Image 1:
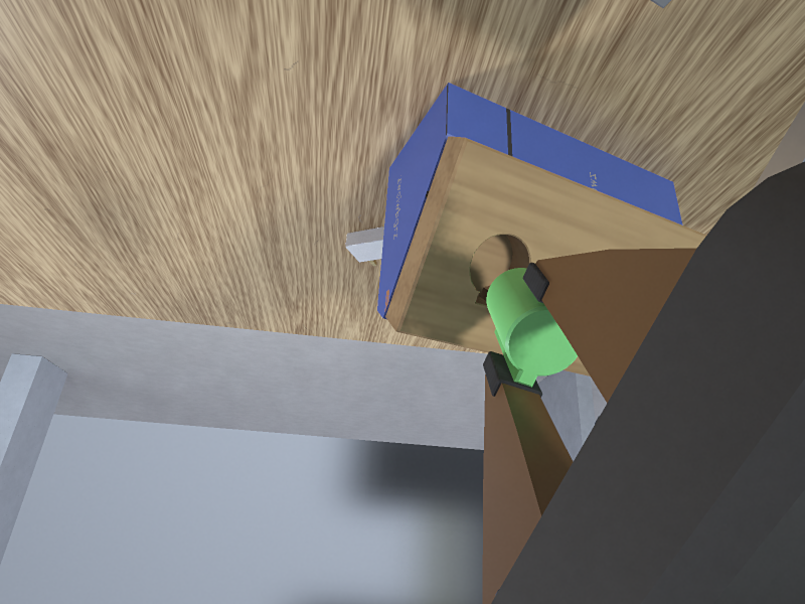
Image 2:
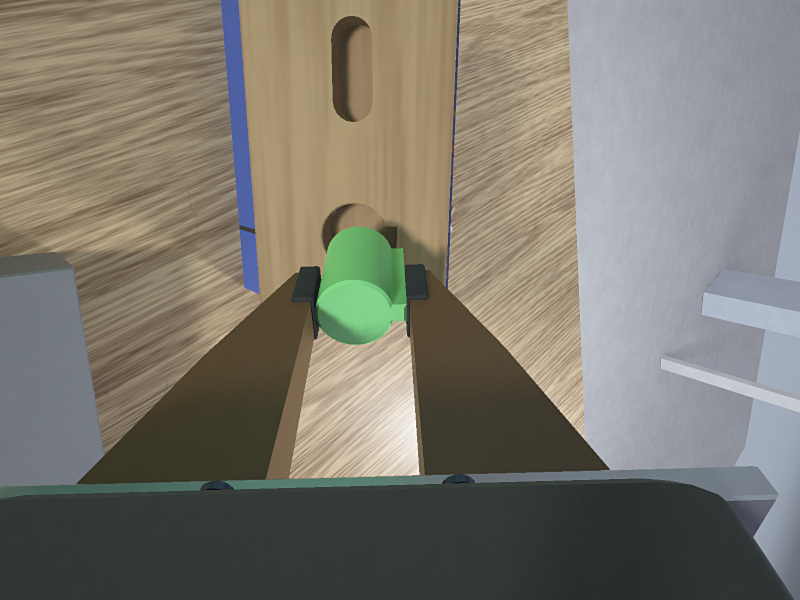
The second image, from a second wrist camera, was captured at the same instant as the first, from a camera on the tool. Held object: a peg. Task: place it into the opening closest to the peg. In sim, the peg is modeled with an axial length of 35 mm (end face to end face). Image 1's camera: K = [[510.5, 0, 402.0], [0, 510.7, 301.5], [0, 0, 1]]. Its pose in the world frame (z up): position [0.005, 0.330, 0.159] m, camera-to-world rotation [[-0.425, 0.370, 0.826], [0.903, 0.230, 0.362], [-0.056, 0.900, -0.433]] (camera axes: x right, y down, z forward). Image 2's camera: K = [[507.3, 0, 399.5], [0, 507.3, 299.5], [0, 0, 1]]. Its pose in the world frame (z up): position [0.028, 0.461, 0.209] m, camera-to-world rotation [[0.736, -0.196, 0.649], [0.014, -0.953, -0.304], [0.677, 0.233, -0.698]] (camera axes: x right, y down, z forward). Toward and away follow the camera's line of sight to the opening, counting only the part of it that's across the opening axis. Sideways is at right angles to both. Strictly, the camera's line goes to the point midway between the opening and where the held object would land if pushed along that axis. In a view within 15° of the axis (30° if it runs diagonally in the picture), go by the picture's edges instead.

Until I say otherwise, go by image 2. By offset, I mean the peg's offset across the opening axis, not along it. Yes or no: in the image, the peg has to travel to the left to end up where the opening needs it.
Yes

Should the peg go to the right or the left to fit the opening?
It should go to the left.

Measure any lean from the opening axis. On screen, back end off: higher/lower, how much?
Lower, 15°

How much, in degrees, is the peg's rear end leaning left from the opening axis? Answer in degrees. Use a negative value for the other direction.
-7

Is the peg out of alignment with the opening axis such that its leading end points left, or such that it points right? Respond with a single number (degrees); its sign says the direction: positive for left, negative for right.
7

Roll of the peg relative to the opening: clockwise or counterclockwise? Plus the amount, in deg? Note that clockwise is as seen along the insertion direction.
1° counterclockwise

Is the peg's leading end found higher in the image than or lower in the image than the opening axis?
lower

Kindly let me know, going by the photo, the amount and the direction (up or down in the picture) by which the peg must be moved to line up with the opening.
Up, 2.0 mm

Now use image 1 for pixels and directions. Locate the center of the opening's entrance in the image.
(500, 266)

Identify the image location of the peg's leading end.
(517, 297)

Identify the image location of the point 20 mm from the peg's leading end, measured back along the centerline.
(532, 321)

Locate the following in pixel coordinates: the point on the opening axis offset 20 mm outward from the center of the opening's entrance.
(528, 282)

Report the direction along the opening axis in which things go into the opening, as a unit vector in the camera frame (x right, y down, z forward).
[-0.28, -0.32, 0.90]

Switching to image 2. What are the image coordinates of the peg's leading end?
(359, 255)

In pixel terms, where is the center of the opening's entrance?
(354, 237)

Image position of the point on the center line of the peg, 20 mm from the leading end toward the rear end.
(357, 287)

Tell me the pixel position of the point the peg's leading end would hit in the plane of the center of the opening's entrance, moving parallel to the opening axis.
(369, 243)

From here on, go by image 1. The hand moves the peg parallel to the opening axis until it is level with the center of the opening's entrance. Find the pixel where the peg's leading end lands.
(490, 279)

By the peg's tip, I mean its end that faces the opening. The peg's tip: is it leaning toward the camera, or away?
away

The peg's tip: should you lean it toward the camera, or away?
toward
